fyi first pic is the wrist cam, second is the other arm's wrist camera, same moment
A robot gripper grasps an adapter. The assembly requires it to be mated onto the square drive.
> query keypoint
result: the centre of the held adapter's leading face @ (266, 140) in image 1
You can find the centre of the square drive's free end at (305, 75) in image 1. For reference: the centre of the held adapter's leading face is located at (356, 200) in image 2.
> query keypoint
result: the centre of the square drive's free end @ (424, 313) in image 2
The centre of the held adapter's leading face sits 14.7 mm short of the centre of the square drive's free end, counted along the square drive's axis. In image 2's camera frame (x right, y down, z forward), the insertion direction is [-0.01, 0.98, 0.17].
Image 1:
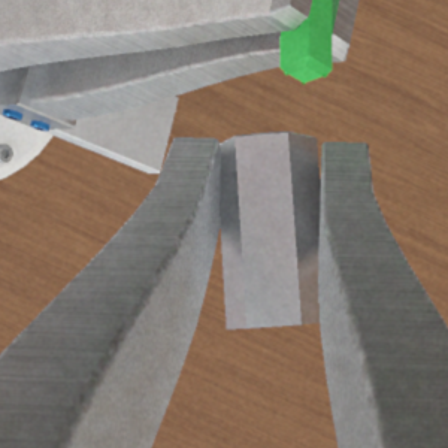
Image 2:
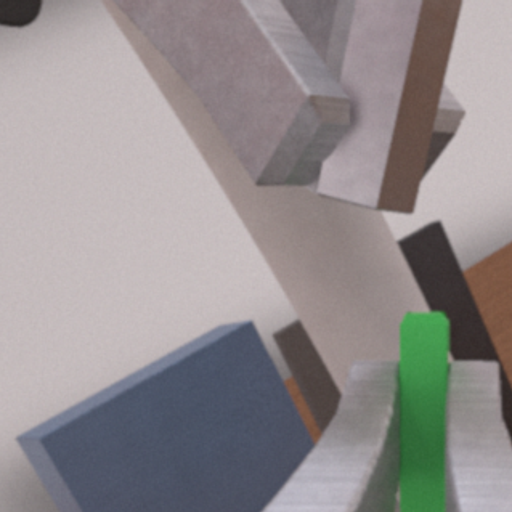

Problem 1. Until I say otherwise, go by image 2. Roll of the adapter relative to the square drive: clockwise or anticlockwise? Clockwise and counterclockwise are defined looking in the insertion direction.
clockwise

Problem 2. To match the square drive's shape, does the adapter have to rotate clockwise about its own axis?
no

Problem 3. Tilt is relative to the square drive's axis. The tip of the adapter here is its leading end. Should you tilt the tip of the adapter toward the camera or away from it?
toward

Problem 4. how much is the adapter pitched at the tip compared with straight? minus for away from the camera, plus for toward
-6°
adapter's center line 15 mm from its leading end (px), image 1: (272, 240)
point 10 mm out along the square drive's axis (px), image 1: (305, 131)
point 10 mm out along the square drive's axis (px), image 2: (424, 237)
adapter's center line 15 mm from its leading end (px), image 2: (382, 83)
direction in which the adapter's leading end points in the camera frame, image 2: [-0.24, 0.94, 0.25]
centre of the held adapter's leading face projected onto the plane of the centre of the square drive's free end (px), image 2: (357, 312)
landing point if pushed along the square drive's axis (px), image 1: (268, 54)

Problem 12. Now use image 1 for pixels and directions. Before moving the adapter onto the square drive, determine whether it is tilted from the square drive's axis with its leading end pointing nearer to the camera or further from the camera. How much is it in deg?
14° nearer
